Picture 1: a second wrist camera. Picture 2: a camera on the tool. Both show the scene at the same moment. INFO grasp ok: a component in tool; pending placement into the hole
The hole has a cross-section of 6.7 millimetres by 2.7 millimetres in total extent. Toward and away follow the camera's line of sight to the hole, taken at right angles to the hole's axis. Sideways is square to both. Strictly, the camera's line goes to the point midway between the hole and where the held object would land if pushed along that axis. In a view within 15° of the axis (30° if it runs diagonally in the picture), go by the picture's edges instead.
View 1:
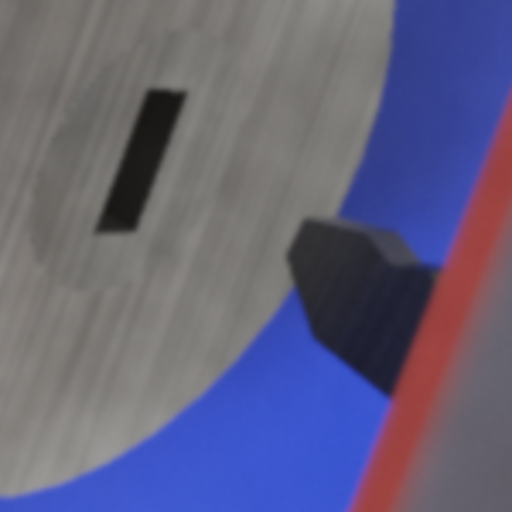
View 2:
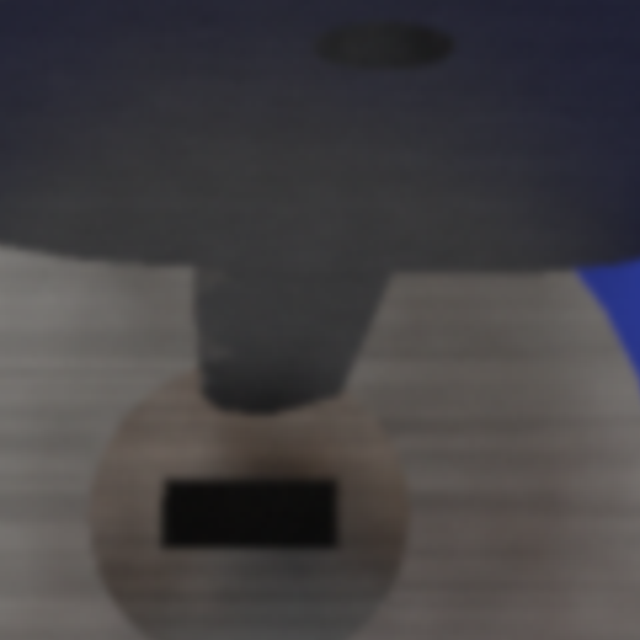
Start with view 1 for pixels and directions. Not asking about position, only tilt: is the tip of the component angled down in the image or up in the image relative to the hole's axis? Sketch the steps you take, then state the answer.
Tip at (310, 235)
10 mm back along its center line: (480, 366)
If it were straight, that would be at (491, 342)
The difference has a component of 26.2 px down in the image
At about 25.13 px/mm, that's 26.2 / 25.13 = 1.0 mm
Its back end leans asin(1.0 / 10) = 6° that way, so its tip points up in the image
Answer: Up

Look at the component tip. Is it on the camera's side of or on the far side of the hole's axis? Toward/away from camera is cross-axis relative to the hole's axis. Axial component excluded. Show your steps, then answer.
View 1: tip at (310, 235), hole at (140, 161)
View 2: tip at (248, 385), hole at (249, 514)
Let g be the gap along the axis, d the offset away from view 1's camera, and s the offset downward in view 1
s ≈ -0.9 mm
In view 1 it looks 7.7 mm out along the axis: 0.81 g + 0.58 d = 7.7
In view 2 it looks 4.7 mm out along the axis: 0.23 g + 0.88 d - 0.41 s = 4.7
Solving: g = 7.4 mm, d = 3.0 mm
Answer: Far side
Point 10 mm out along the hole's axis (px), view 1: (313, 264)
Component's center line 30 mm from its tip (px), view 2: (336, 127)
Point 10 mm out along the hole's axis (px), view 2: (243, 448)
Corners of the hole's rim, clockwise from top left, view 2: (161, 478), (337, 478), (337, 550), (160, 550)
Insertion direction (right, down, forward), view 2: [0.00, 0.38, 0.92]
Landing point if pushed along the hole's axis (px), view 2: (252, 436)
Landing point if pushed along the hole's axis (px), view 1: (186, 162)
